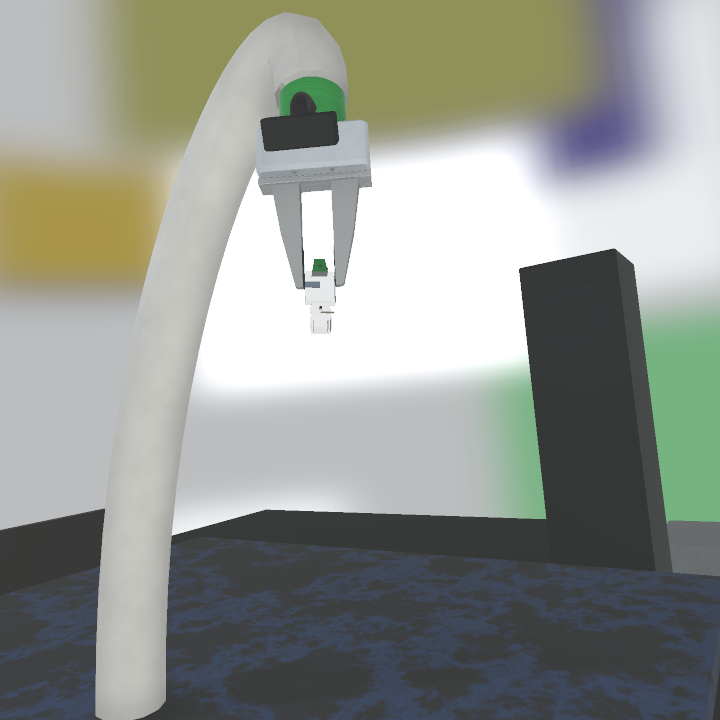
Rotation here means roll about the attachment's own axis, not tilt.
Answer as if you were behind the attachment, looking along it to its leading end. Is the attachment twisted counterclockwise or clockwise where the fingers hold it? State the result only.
Counterclockwise
